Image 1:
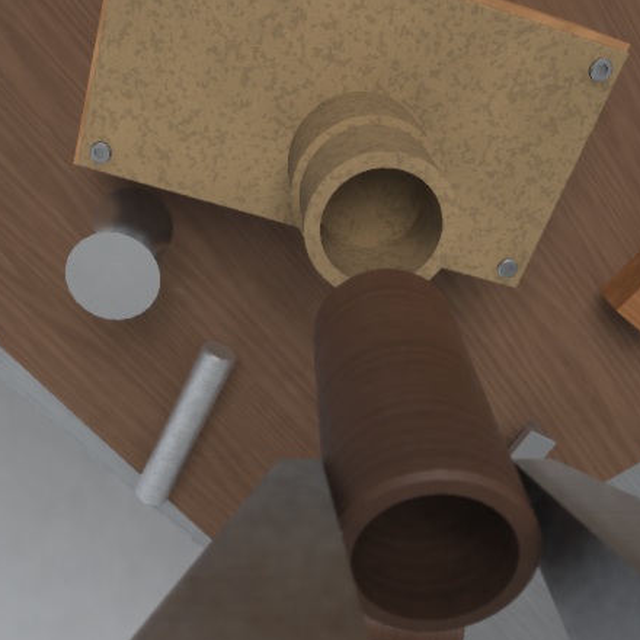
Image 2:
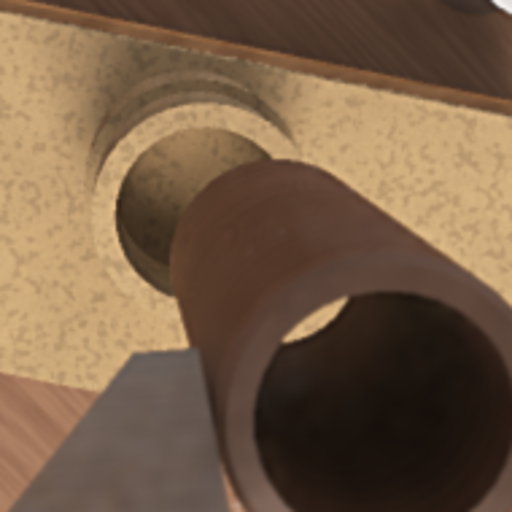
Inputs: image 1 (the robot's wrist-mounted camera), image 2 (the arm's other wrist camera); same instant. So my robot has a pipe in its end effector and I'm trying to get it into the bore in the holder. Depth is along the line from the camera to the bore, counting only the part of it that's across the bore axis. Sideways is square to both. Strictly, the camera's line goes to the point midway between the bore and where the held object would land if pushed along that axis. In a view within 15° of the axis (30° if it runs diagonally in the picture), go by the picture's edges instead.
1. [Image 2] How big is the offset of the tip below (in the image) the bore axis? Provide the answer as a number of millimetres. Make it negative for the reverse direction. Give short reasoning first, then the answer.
Tip at (274, 262), bore at (204, 216)
Gap along the axis ≈ 45.2 mm
Pushed straight in, it lands at (239, 199)
Its miss has a component of 16.7 px toward the top of the picture
Scale that way ≈ 6.79 px/mm
Offset = 16.7 / 6.79 = 2.5 mm
Answer: -2.5
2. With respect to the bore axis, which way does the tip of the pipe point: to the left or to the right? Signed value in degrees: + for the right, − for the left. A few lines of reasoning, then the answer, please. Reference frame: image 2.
Tip at (274, 262)
50 mm back along its center line: (372, 402)
If it were straight, that would be at (355, 405)
The difference has a component of 17.7 px to the right
At about 14.05 px/mm, that's 17.7 / 14.05 = 1.3 mm
Its back end leans asin(1.3 / 50) = 1° that way, so its tip points to the left
Answer: -1
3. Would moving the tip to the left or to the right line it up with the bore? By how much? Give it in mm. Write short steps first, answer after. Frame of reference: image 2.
Tip at (274, 262), bore at (204, 216)
Gap along the axis ≈ 45.2 mm
Pushed straight in, it lands at (239, 199)
Its miss has a component of 34.8 px to the right
Scale that way ≈ 6.89 px/mm
Offset = 34.8 / 6.89 = 5.1 mm
Answer: 5.1 mm left
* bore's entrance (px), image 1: (381, 228)
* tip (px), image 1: (383, 333)
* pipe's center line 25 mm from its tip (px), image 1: (401, 415)
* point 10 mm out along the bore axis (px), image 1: (387, 245)
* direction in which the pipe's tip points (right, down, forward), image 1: [0.03, -0.49, 0.87]
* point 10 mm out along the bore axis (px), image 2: (208, 228)
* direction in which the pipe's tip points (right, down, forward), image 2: [-0.01, -0.14, 0.99]
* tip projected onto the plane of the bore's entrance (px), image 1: (355, 237)
